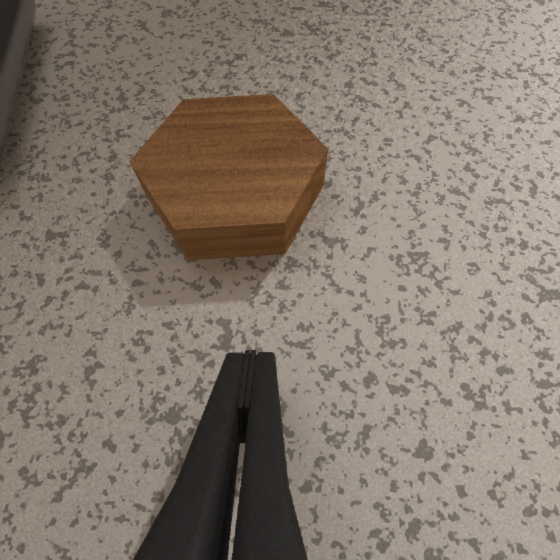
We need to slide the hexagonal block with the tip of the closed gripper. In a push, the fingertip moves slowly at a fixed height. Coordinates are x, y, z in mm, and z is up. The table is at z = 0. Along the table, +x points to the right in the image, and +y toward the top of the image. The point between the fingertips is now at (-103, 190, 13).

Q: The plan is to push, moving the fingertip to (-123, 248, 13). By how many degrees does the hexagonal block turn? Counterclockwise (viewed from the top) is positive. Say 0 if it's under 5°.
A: -13

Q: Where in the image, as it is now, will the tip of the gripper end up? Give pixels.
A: (200, 206)

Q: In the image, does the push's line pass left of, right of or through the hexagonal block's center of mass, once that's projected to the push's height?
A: Left of it
